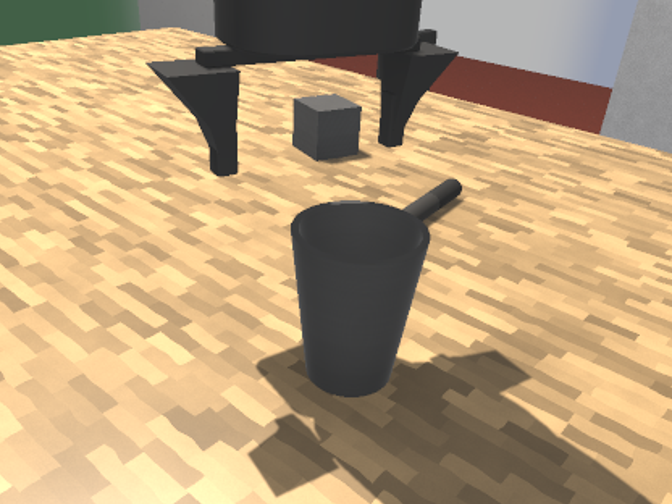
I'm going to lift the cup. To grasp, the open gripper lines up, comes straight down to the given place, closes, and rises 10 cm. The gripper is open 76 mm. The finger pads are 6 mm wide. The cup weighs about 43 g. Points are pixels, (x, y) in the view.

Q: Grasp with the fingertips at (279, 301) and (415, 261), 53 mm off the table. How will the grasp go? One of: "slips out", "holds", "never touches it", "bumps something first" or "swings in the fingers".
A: holds
